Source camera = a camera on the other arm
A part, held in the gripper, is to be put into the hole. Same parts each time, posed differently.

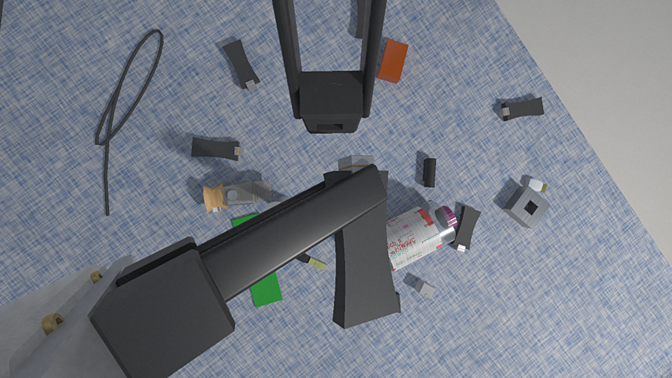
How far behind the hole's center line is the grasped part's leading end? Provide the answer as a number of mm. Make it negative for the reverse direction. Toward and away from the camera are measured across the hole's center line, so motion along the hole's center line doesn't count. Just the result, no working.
3.2
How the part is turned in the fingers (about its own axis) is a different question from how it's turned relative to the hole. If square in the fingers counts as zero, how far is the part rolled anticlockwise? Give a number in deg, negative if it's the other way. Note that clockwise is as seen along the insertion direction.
0
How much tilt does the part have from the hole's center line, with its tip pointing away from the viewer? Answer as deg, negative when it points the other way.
3
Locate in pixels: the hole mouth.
(329, 127)

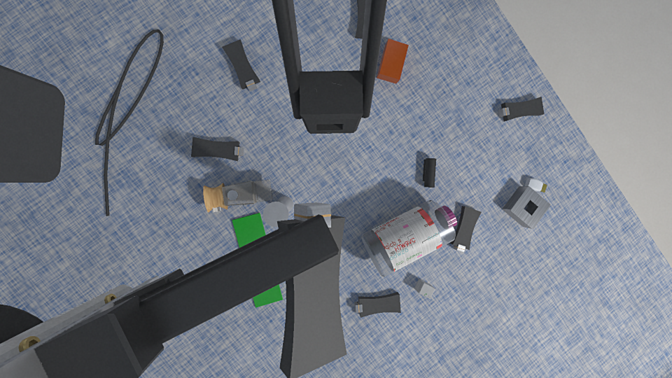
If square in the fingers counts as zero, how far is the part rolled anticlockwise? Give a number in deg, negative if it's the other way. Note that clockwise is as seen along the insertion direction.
-29
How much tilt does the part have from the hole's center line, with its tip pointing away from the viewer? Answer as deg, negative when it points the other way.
-3
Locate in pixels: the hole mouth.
(329, 127)

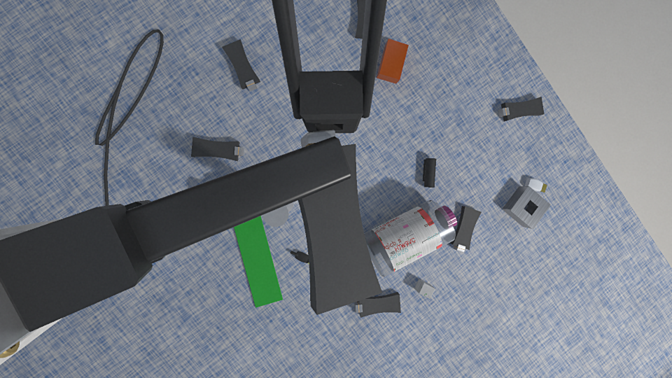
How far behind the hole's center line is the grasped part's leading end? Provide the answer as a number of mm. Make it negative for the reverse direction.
-5.9
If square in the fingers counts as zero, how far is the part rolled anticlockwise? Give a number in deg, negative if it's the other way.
0
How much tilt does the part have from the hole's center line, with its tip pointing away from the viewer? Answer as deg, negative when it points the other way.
-1
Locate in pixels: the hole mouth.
(329, 127)

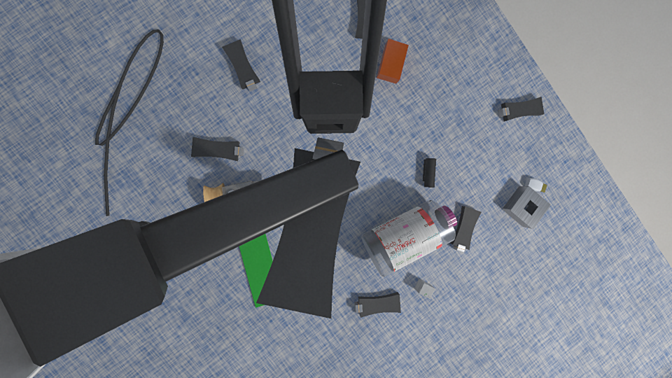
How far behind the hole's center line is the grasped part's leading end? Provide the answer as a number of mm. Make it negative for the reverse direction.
2.1
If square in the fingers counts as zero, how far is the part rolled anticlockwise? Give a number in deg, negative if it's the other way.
25
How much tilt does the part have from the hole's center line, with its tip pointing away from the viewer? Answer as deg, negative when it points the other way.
12
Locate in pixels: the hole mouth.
(329, 127)

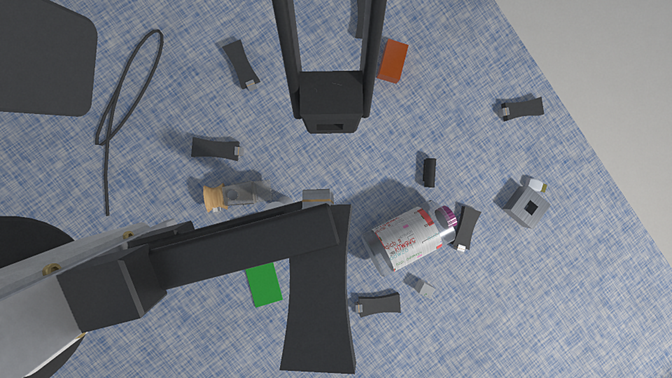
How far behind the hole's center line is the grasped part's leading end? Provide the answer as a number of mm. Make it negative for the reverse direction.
0.3
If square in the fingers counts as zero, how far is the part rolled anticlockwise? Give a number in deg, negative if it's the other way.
7
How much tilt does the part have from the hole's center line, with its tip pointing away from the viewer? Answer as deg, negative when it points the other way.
9
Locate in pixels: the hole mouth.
(329, 127)

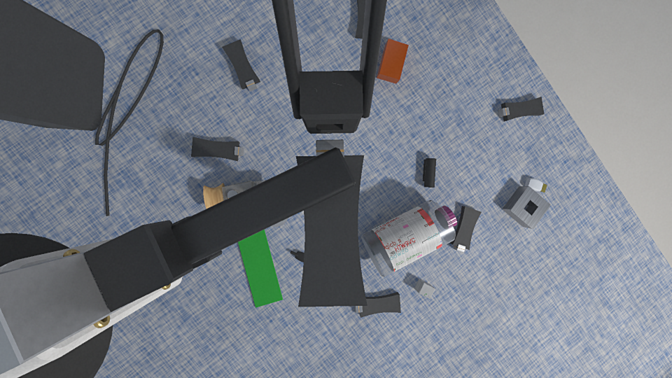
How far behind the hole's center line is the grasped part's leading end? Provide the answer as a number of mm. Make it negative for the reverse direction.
0.0
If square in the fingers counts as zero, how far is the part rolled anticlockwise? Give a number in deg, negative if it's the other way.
0
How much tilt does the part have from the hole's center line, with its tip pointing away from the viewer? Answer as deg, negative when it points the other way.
0
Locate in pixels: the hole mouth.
(329, 127)

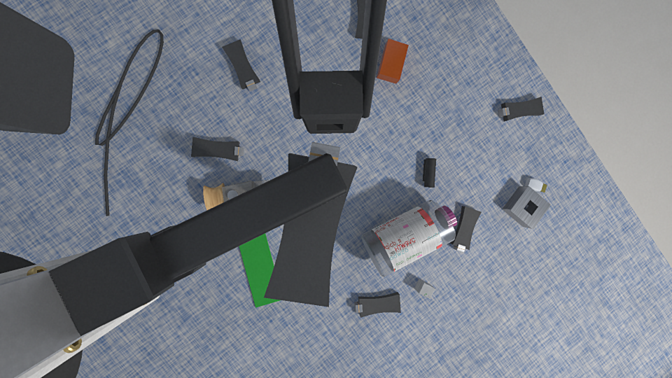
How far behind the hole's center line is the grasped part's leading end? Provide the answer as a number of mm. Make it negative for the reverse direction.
-4.3
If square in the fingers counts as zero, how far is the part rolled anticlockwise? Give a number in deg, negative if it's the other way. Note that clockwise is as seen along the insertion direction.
-1
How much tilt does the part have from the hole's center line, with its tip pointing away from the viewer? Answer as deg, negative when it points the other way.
-9
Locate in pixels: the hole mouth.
(329, 127)

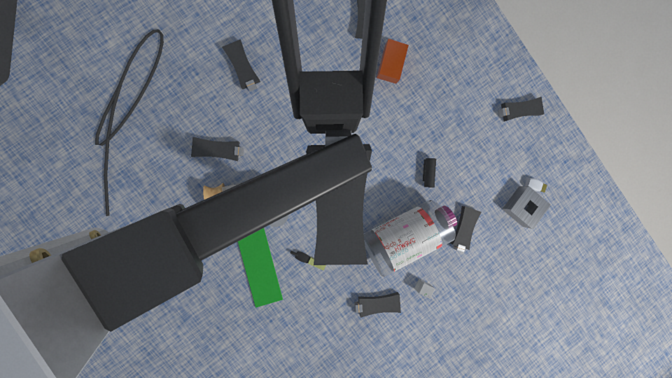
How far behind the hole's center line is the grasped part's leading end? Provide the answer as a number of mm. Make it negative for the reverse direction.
0.4
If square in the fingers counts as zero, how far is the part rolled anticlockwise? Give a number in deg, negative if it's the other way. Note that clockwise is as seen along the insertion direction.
27
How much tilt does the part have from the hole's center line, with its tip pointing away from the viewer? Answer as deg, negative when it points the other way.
-26
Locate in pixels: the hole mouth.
(329, 127)
